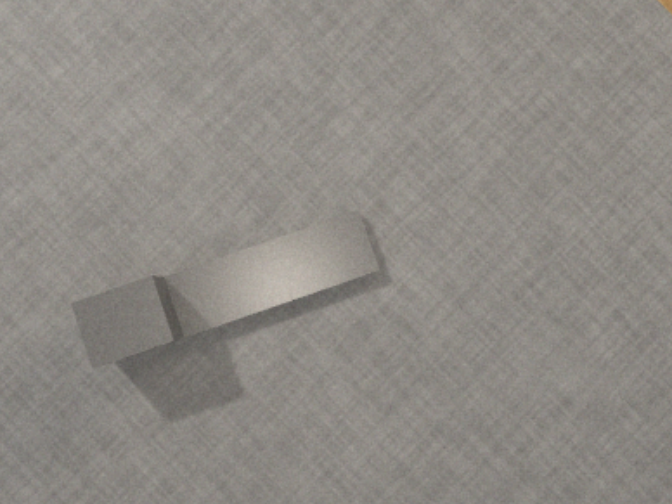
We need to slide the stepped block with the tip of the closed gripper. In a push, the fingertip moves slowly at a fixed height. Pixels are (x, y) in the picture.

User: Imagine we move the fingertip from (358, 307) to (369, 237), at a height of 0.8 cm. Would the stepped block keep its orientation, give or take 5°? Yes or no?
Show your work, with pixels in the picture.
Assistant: In the picture, it goes mostly up.
The center of mass is at (186, 302).
The push's line passes right of the center of mass.
Pushing up, right of the center of mass, turns it counterclockwise.
Answer: No
